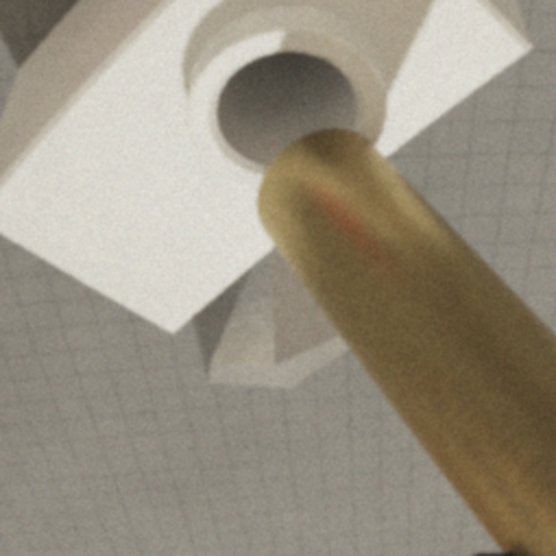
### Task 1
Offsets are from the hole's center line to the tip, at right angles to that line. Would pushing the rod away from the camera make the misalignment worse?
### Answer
Yes
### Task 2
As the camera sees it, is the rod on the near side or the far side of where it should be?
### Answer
the far side
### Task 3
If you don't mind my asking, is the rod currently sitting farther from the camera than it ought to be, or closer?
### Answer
farther
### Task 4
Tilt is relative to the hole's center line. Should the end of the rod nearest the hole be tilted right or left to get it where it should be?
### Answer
right
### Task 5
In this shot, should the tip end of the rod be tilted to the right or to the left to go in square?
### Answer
It should be tilted to the right.
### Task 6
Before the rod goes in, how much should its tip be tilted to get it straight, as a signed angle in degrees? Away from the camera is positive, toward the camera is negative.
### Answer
-7°
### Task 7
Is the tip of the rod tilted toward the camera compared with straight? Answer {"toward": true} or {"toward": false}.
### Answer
{"toward": false}
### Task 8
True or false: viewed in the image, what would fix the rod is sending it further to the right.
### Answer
False
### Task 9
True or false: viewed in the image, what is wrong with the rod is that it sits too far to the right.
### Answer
True
